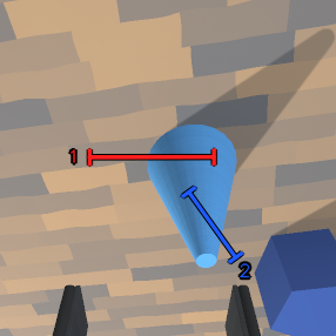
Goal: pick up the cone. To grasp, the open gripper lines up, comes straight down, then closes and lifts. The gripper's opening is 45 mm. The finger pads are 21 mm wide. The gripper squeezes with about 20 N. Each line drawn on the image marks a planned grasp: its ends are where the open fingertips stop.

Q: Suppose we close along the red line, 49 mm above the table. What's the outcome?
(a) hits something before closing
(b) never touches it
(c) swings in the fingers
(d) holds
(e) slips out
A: b
